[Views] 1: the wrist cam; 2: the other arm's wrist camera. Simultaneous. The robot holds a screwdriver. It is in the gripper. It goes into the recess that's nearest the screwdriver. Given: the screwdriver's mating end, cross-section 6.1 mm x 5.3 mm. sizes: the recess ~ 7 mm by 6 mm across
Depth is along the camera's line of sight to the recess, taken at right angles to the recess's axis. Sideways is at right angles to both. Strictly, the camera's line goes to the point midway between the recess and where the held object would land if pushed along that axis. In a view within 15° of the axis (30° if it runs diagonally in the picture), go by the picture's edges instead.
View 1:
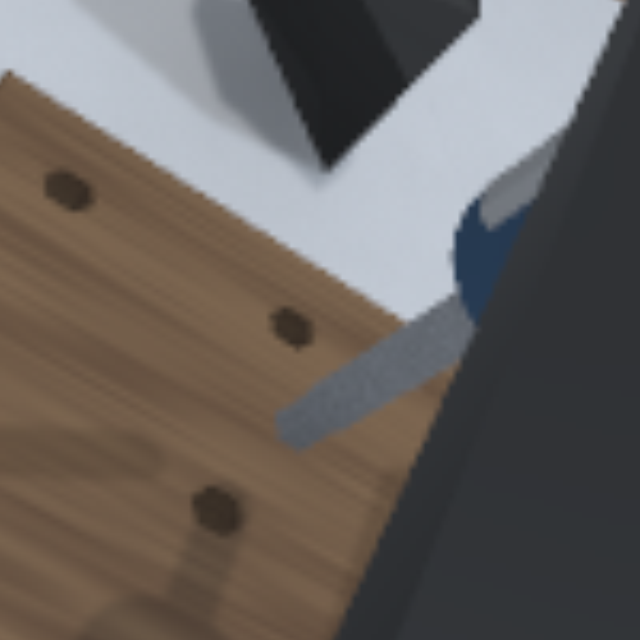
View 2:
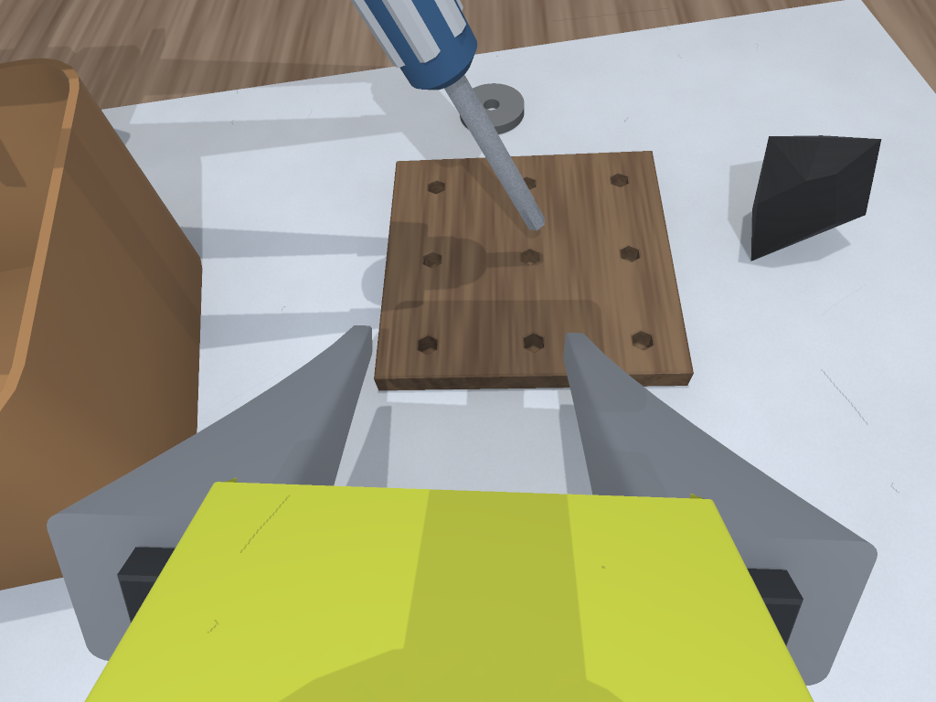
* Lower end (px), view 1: (298, 426)
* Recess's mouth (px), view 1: (218, 508)
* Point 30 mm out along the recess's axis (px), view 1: (363, 371)
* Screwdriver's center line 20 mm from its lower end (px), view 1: (366, 383)
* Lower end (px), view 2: (537, 224)
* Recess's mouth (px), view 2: (530, 256)
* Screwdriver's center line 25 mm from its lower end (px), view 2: (504, 168)
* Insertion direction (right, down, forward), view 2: [0.07, 0.51, 0.86]
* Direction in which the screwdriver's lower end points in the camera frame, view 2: [0.46, 0.50, 0.74]
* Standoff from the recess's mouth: 15.7 mm
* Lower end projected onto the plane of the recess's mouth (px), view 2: (536, 256)
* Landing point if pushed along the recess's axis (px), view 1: (224, 496)
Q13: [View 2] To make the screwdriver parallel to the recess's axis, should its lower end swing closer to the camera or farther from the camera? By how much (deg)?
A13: 1° farther
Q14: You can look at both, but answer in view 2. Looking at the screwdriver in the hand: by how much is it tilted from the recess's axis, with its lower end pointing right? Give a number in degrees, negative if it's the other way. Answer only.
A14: +23
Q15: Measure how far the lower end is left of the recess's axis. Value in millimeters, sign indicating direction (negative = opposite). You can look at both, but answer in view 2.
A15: -2.0
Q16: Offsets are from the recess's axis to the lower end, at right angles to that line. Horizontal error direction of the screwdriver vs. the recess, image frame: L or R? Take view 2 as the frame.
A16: R
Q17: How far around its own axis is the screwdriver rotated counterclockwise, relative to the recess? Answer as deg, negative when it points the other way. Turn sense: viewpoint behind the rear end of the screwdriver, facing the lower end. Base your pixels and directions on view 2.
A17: 0
